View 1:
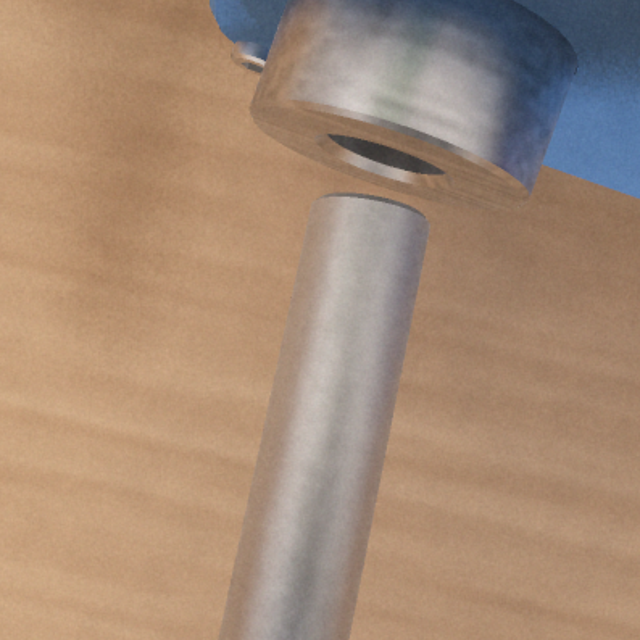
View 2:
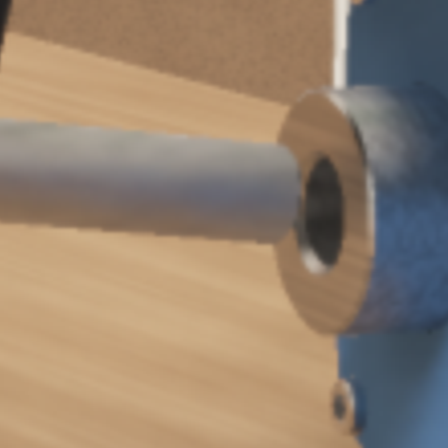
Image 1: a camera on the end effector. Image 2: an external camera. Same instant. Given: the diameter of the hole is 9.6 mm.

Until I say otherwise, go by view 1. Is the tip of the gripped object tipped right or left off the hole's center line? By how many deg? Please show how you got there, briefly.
Tip at [371, 210]
30 mm back along its center line: [287, 618]
If it were straight, that would be at [235, 588]
The difference has a component of 56.8 px right
At about 13.97 px/mm, that's 56.8 / 13.97 = 4.1 mm
Its rear end leans asin(4.1 / 30) = 8° that way, so its tip points left
=> 8° left

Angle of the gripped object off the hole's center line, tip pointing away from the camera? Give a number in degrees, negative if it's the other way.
7

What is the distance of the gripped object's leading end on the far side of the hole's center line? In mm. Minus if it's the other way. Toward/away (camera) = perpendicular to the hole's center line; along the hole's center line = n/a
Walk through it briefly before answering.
View 1: tip at [371, 210], hole at [383, 161]
View 2: tip at [278, 194], hole at [318, 212]
Let g be the gap along the axis, d the offset away from view 1's camera, and s the offset to the right in view 1
s ≈ 0.4 mm
In view 1 it looks 3.6 mm out along the axis: 0.98 g + 0.2 d = 3.6
In view 2 it looks -1.8 mm across the axis (down is positive): 1.0 d + 0.08 s = -1.8
Solving: g = 4.0 mm, d = -1.8 mm
=> -1.8
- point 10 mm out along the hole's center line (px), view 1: [339, 285]
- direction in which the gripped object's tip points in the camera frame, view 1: [0.22, -0.97, 0.12]
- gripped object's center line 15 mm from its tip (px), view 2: [131, 181]
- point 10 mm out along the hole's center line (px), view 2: [214, 217]
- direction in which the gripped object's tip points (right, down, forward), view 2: [0.84, 0.05, 0.55]
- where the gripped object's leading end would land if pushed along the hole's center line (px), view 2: [319, 192]
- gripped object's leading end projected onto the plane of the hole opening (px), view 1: [389, 158]
